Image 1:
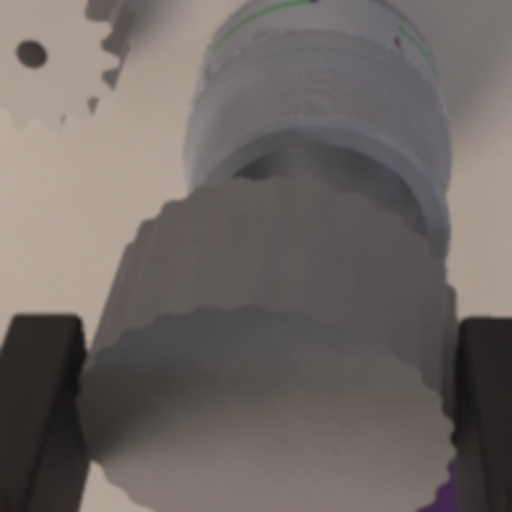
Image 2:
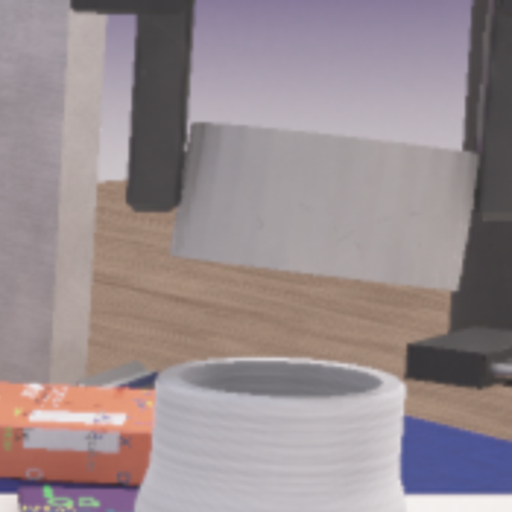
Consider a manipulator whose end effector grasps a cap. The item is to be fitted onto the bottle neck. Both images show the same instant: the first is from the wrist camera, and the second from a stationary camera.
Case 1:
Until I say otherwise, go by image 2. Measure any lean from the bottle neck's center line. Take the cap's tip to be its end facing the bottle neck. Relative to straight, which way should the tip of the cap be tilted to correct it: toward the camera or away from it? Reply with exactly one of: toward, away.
away
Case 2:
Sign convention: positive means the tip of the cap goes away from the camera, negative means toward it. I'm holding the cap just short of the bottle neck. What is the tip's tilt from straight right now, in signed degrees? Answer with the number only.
-8
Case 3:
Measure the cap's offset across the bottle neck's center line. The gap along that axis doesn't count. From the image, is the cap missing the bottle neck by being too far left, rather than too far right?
No
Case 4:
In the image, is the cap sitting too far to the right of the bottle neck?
Yes
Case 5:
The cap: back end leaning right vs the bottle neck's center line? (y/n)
yes
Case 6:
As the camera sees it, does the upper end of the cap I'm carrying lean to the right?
Yes
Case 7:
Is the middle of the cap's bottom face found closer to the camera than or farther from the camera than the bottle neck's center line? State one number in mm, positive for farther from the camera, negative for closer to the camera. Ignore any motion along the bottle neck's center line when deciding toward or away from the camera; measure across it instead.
-0.8
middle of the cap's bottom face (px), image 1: (287, 311)
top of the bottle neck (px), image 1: (317, 242)
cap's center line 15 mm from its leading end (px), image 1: (273, 390)
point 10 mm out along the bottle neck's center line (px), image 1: (316, 278)
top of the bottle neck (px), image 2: (279, 378)
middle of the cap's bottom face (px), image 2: (311, 272)
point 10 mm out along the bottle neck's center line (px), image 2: (283, 322)
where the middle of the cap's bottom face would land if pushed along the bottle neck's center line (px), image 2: (303, 380)
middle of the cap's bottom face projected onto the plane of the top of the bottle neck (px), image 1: (290, 237)
